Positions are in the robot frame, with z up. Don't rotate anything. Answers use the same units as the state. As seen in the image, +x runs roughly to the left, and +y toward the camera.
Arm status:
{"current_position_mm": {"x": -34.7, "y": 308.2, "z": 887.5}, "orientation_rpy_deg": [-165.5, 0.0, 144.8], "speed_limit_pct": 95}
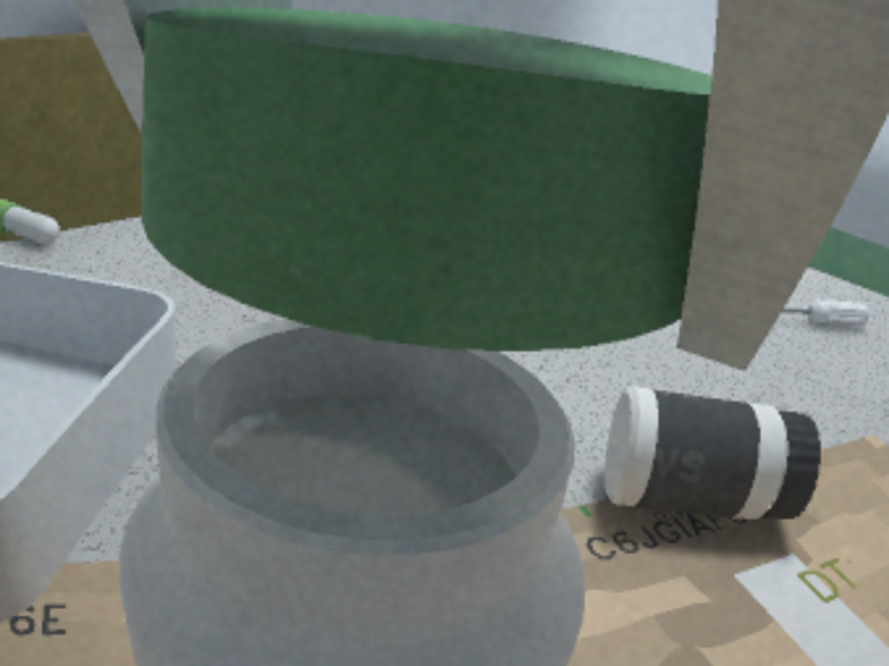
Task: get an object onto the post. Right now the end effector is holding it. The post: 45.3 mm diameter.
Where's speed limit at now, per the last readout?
95%
